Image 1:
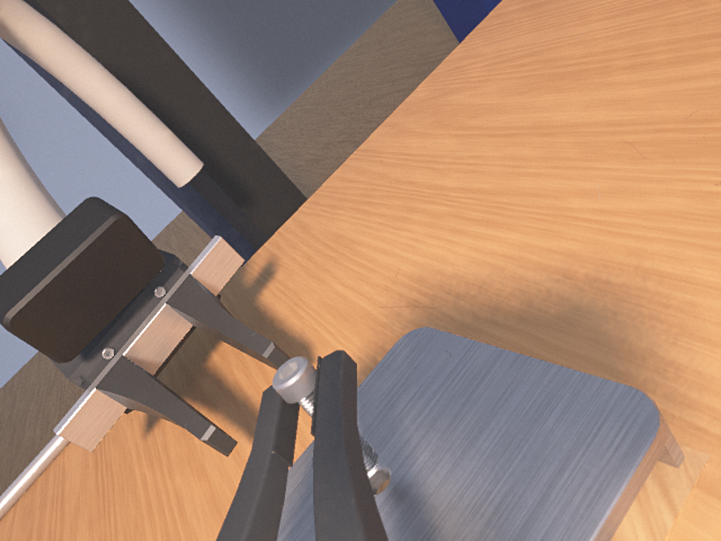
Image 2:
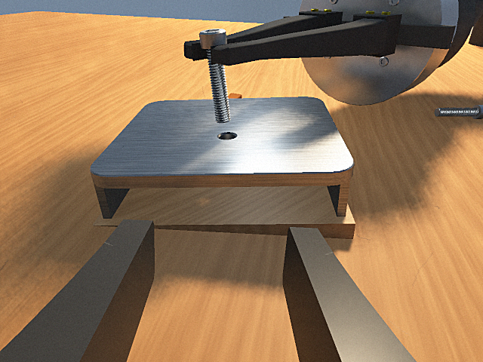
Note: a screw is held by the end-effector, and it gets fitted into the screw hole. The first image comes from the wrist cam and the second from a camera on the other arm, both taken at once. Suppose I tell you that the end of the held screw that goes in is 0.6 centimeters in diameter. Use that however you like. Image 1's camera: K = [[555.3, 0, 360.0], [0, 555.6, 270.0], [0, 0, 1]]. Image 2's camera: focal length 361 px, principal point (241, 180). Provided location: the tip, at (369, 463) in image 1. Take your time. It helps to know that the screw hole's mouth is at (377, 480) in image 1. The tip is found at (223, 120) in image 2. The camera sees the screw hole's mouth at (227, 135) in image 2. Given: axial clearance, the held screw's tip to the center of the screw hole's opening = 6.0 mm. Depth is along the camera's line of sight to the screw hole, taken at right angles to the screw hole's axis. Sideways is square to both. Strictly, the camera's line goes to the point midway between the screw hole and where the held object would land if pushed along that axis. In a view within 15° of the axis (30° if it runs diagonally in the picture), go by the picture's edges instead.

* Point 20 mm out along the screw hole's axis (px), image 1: (329, 431)
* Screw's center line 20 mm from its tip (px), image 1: (321, 409)
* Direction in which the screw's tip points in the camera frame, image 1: [0.54, 0.75, 0.39]
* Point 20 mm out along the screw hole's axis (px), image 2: (224, 85)
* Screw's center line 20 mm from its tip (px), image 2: (216, 68)
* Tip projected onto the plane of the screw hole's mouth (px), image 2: (224, 135)
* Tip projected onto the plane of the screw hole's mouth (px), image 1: (383, 477)

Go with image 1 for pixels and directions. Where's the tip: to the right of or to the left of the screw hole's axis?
Right

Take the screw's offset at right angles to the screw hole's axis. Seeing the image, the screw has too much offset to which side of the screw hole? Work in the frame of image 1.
The right

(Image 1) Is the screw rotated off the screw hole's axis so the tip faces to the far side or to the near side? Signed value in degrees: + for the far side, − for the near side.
-2

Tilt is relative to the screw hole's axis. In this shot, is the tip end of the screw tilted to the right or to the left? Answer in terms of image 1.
It's tilted to the left.

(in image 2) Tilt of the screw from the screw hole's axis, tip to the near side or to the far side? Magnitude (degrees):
Far side, 1°
